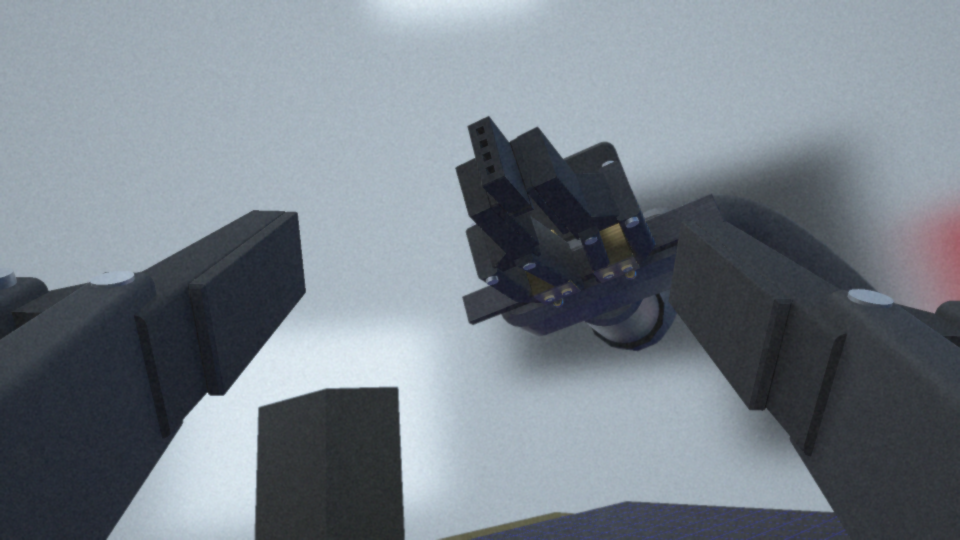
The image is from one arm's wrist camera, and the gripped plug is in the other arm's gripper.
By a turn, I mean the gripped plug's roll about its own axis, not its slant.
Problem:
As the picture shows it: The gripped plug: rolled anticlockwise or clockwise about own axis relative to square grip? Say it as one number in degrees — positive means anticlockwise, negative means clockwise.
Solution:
-3

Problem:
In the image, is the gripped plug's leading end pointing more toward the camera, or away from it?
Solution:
toward
